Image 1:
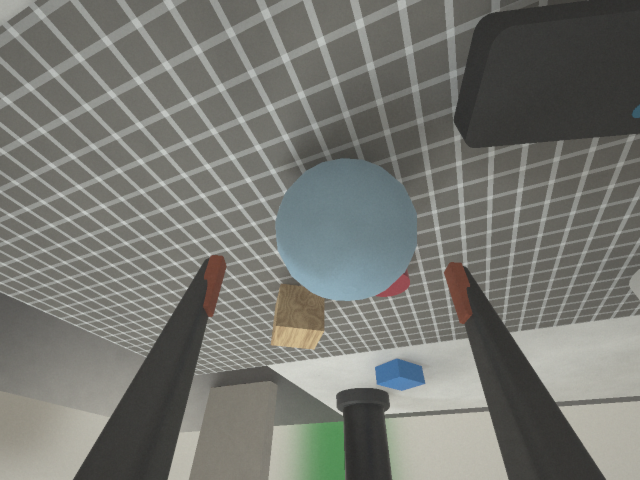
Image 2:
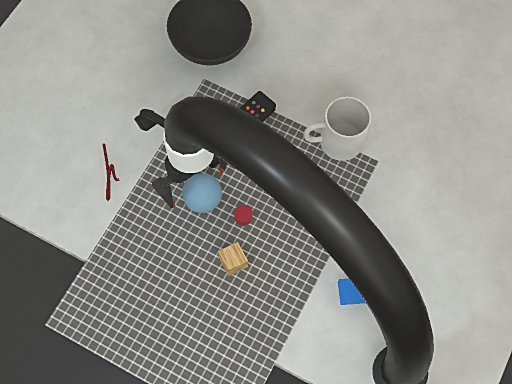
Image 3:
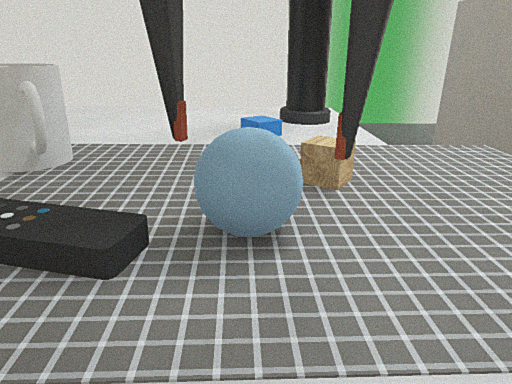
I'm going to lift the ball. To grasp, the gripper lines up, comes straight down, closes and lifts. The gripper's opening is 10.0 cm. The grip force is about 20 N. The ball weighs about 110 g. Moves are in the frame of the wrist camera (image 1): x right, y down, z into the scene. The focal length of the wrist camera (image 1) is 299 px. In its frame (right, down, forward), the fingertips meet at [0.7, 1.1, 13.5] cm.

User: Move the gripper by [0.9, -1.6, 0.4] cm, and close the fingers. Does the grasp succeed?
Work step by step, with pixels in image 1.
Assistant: Open fingertips: [248, 224] and [461, 231]
Their height above the table: 4.4 cm
Way in: clear.
The fingers overlap it by 2.6 cm from their tips.
Width at the pads: 6.6 cm
Once gripped, the pads press on it about 20° from head-on.
Weight: about 110 g
Center of mass: [345, 230], 1.1 cm horizontally from the middle of where it's gripped
The pads can hold that.
Answer: Yes.

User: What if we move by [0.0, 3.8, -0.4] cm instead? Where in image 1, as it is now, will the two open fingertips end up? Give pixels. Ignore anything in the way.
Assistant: [222, 348] and [450, 354]

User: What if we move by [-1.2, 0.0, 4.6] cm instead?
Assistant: [229, 255] and [394, 260]

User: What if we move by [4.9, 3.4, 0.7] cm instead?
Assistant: [334, 332] and [543, 337]

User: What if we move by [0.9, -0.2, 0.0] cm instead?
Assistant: [245, 257] and [466, 263]

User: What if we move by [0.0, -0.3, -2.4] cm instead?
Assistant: [204, 257] and [473, 265]

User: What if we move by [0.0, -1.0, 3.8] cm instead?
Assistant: [246, 238] and [418, 244]

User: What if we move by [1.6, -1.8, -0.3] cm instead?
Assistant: [260, 219] and [485, 226]

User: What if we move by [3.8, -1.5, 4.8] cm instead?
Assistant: [312, 231] and [474, 236]
